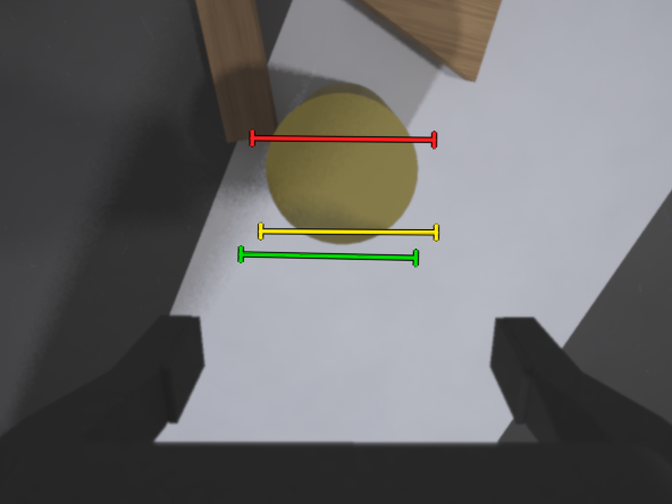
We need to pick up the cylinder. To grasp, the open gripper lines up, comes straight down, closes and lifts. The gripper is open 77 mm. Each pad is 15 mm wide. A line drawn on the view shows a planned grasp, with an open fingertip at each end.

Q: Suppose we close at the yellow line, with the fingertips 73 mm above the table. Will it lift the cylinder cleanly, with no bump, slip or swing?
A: No.
